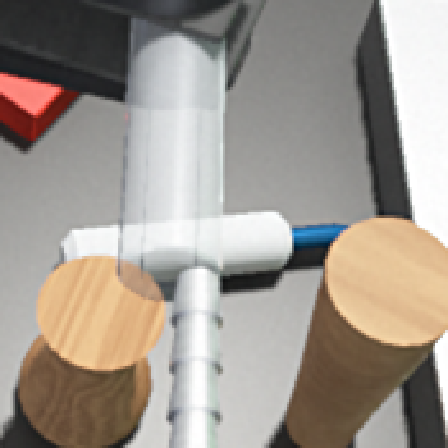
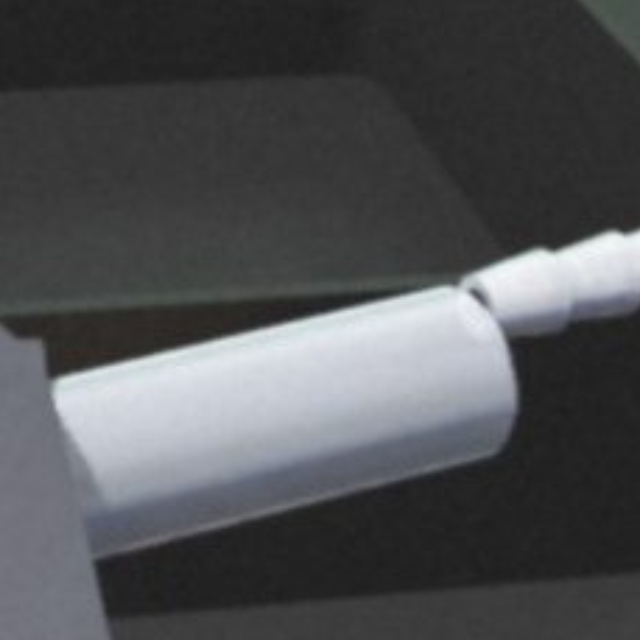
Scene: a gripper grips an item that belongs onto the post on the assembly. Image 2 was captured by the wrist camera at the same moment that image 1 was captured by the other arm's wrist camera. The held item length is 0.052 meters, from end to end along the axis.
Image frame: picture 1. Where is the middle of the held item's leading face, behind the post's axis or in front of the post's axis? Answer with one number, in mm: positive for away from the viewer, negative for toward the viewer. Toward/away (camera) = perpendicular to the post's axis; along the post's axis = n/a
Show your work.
Picture 1: leading end at (168, 276), post at (197, 279)
Picture 2: leading end at (469, 370), post at (476, 307)
Let g be the gap along the axis, d the offset away from picture 1's camera, and s the offset to the right in picture 1
s ≈ -2.3 mm
In picture 1 it looks 0.2 mm out along the axis: 0.84 g - 0.54 d - 0.01 s = 0.2
In picture 2 it looks 1.0 mm out along the axis: 0.87 g + 0.37 d + 0.33 s = 1.0
Solving: g = 1.3 mm, d = 1.7 mm
Answer: +1.7
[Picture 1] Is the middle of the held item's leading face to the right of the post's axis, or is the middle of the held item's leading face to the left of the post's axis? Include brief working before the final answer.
Leading end at (168, 276), post at (197, 279)
Gap along the axis ≈ 1.3 mm
Pushed straight on, it lands at (168, 290)
Its miss has a component of 29.3 px to the left
Scale that way ≈ 12.61 px/mm
Offset = 29.3 / 12.61 = 2.3 mm
Answer: left
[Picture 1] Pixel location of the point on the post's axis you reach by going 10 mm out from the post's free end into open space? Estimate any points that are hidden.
(200, 177)
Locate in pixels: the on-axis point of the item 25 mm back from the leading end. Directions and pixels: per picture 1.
(177, 41)
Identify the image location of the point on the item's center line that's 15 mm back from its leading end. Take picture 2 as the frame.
(187, 441)
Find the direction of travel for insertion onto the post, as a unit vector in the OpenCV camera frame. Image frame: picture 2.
[0.95, -0.22, 0.24]
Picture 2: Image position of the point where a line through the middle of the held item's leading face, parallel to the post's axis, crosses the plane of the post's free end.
(493, 364)
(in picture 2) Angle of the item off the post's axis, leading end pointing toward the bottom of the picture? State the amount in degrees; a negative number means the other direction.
0
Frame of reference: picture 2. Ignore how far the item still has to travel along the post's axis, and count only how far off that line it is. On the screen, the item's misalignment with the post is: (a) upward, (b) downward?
(b) downward
